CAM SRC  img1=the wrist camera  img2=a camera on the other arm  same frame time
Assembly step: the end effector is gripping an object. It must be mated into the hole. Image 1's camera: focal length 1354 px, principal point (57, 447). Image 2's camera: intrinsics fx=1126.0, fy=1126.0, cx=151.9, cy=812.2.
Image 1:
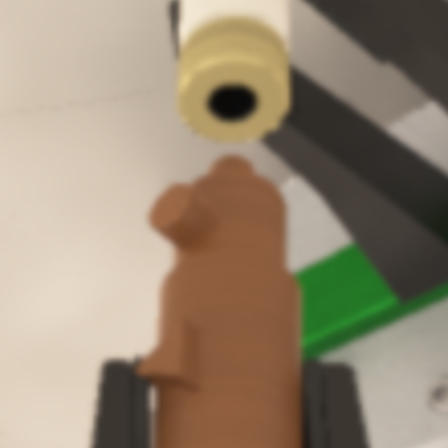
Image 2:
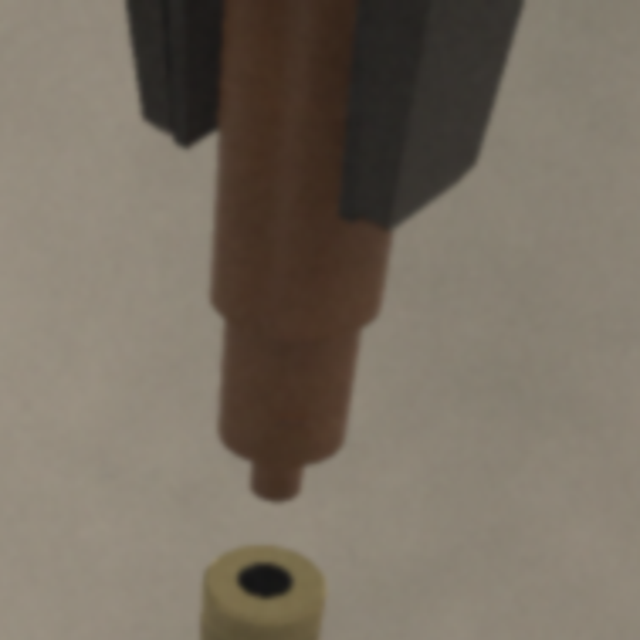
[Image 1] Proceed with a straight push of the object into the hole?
Yes. It's lined up and straight, so push it straight in.
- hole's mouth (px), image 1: (232, 103)
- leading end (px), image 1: (231, 171)
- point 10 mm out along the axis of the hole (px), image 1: (231, 180)
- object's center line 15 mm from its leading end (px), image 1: (229, 301)
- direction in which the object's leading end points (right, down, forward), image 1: [0.09, -0.82, 0.57]
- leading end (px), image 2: (275, 487)
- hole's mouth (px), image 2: (265, 580)
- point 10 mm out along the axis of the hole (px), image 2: (276, 474)
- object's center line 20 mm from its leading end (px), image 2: (304, 211)
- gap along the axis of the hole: 9 mm
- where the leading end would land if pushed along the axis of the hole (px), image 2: (265, 580)
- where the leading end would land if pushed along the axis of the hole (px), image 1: (232, 103)
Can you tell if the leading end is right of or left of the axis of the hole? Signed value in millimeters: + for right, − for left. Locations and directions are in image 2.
0
